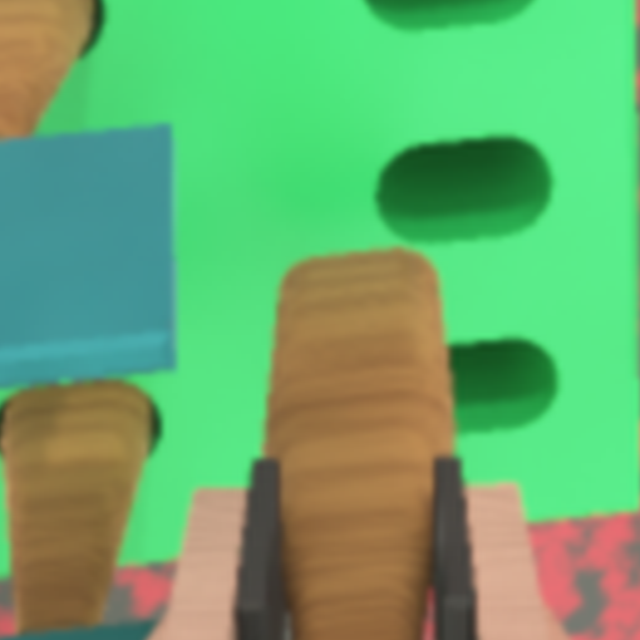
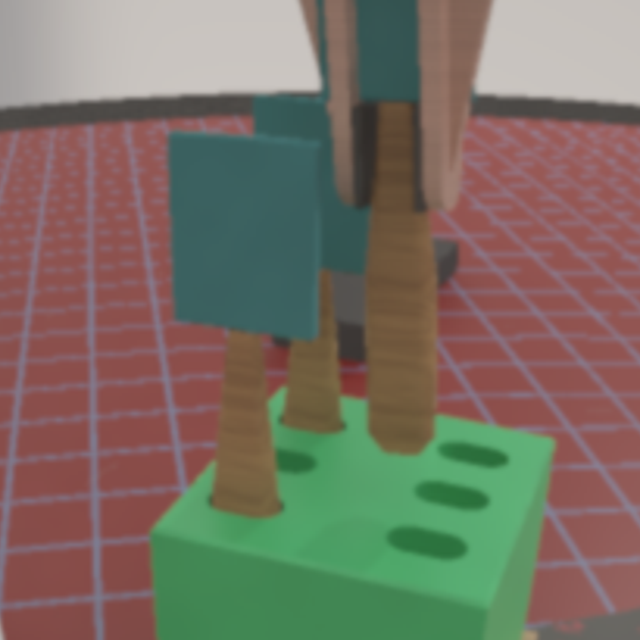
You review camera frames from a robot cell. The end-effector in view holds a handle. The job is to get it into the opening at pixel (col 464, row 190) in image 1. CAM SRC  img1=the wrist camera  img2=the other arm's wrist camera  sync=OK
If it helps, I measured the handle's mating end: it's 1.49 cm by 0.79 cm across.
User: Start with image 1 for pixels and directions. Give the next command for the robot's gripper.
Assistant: Tilt the handle's rear end 4° right and 3° away from the camera, pivoting on its leading end. Turn it 2° clockwise, as seen from its rear end. Shift the handle 12 mm right and 1 mm toward the camera. Then slide it straight in.

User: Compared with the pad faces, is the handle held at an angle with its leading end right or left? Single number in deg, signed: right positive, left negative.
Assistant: 0

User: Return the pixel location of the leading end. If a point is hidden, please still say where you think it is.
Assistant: [359, 277]

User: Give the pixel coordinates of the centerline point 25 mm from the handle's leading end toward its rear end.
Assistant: [358, 381]

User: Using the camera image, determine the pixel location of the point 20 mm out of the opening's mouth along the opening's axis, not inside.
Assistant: [492, 266]

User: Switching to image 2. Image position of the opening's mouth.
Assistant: [451, 495]

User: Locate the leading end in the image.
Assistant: [401, 450]

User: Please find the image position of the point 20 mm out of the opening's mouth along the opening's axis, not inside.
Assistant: [460, 415]

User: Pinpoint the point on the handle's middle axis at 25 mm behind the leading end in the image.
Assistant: [401, 342]

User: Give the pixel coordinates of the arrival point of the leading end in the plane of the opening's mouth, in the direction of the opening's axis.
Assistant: [398, 492]

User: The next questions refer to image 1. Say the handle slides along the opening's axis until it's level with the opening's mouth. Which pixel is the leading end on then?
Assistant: [350, 237]
